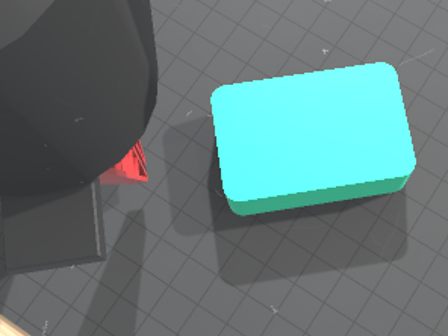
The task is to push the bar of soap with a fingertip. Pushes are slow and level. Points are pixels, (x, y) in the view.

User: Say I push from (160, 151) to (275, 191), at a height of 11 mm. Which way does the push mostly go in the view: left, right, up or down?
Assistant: right

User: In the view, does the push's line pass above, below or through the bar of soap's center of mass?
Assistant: Below it

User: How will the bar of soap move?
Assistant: It slides, and turns counterclockwise by about 15° (seen from above).
